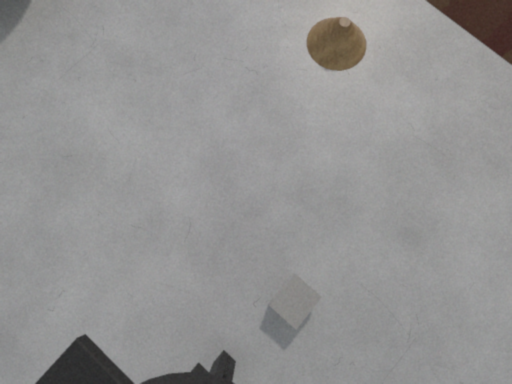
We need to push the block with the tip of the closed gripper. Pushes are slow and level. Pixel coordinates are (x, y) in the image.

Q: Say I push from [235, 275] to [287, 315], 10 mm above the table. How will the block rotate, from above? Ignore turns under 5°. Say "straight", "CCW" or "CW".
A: CCW
